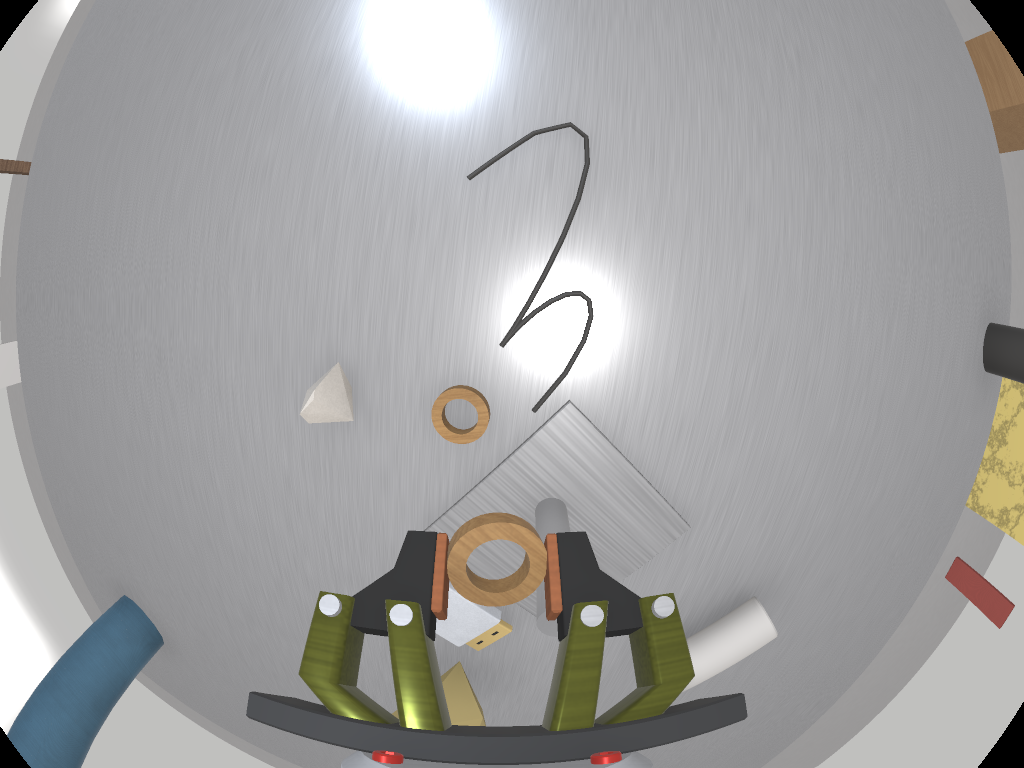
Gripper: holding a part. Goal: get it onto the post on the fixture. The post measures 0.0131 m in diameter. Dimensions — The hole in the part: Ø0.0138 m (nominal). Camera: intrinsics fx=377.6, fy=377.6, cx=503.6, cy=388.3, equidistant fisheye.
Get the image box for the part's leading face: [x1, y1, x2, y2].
[447, 512, 541, 592]
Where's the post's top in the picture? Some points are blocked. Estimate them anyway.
(560, 622)
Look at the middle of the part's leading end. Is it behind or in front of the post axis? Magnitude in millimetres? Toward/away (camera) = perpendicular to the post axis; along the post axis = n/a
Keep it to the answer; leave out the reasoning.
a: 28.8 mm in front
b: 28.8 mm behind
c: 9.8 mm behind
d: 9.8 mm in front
a
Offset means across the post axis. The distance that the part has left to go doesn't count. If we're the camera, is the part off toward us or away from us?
toward us
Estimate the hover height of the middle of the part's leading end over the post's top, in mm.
4.3
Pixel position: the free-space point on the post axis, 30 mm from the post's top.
(566, 714)
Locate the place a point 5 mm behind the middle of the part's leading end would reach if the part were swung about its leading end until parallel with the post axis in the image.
(493, 568)
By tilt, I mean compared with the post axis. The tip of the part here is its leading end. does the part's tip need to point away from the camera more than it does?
no
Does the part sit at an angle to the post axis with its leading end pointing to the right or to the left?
Left
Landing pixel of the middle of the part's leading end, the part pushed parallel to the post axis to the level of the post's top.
(496, 543)
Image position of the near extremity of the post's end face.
(561, 607)
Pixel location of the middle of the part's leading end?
(495, 554)
